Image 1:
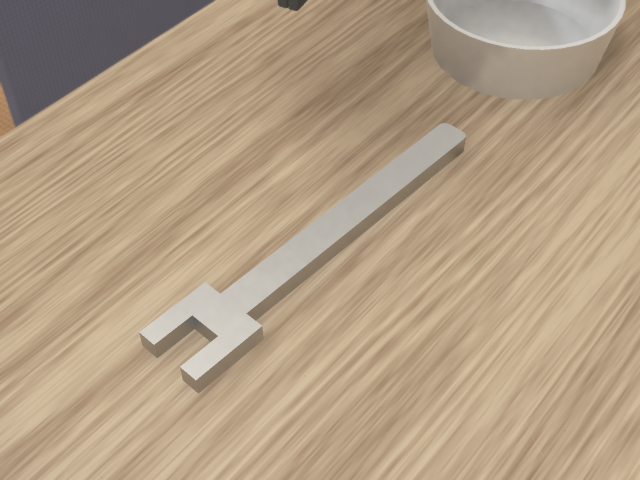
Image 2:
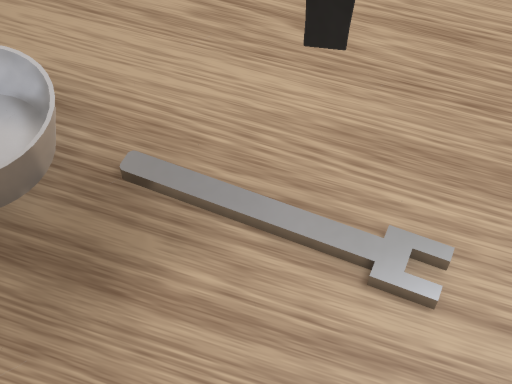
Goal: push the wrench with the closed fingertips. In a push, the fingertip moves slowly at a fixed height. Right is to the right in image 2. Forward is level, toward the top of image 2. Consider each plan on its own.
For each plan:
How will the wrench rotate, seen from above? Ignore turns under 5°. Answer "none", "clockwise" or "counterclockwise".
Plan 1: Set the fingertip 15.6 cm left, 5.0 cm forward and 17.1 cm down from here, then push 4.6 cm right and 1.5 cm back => none
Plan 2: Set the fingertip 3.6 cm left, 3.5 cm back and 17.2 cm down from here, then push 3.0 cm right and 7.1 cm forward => clockwise
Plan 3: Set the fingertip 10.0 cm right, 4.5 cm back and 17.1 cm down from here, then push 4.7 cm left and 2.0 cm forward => none
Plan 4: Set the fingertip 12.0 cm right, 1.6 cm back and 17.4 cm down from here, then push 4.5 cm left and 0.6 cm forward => none
